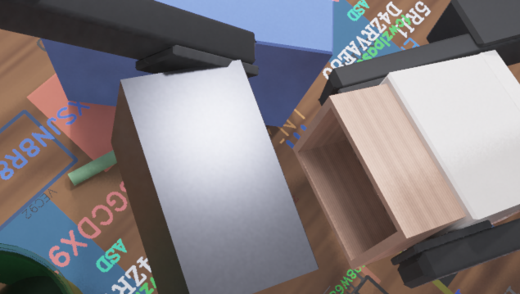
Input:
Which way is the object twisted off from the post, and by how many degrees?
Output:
Clockwise, 10°
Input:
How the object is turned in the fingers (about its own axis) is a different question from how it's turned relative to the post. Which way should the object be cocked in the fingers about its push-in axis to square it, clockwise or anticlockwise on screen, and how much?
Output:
clockwise, 17°
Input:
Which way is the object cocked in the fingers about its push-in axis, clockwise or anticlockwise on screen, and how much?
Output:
anticlockwise, 17°
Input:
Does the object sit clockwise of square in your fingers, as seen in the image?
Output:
No
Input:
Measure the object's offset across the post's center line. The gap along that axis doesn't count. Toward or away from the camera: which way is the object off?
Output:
Toward the camera
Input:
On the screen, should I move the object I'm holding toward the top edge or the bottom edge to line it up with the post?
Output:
bottom
